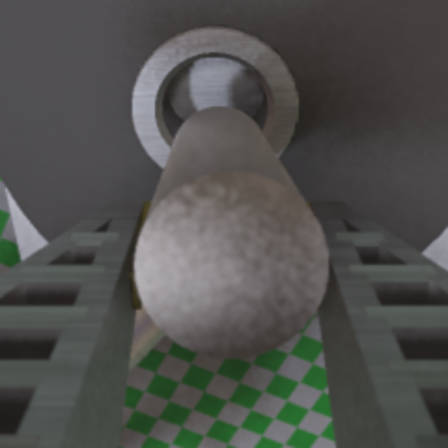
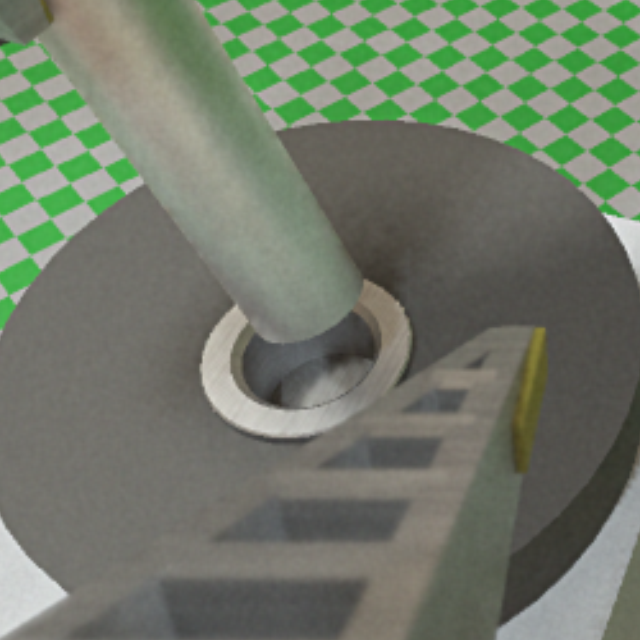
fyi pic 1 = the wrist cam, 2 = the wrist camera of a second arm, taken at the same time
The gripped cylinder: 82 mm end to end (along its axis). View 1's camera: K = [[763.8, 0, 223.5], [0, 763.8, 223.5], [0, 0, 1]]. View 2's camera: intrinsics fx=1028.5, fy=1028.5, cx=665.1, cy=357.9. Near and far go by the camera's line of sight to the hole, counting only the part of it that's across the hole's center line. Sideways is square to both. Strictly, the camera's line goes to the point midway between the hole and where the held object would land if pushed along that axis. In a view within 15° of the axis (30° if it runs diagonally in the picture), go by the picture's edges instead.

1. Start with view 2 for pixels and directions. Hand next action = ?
Tilt the gripped cylinder's back end 9° to the right and 13° toward the viewer, pivoting on its leading end. Shift the gripped cylinder 3.4 mm to the left and 2.2 mm away from the viewer. Then slide it straight in.
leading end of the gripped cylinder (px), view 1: (219, 153)
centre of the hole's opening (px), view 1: (214, 111)
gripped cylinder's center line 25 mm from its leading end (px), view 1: (221, 173)
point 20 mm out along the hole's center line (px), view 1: (213, 148)
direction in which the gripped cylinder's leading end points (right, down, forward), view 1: [-0.02, -0.23, 0.97]
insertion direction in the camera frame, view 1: [0.00, -0.48, 0.88]
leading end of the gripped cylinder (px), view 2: (308, 301)
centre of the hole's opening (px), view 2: (306, 348)
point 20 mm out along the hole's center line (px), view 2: (273, 273)
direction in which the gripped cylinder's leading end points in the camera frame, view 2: [0.23, 0.67, 0.70]
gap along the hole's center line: 13.4 mm
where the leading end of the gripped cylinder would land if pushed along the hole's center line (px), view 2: (329, 350)
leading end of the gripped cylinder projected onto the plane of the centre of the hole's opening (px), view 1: (220, 128)
